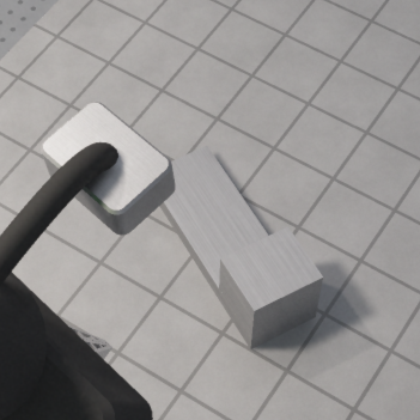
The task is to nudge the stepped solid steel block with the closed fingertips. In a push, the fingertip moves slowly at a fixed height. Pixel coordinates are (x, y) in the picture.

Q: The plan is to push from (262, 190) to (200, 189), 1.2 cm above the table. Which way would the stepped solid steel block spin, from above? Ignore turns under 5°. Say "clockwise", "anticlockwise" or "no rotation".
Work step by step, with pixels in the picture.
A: In the picture, it goes mostly left.
The center of mass is at (245, 259). Projected to the push's height, it's at (244, 265).
The push's line passes above the center of mass.
Pushing left, above the center of mass, turns it counterclockwise.
Answer: anticlockwise
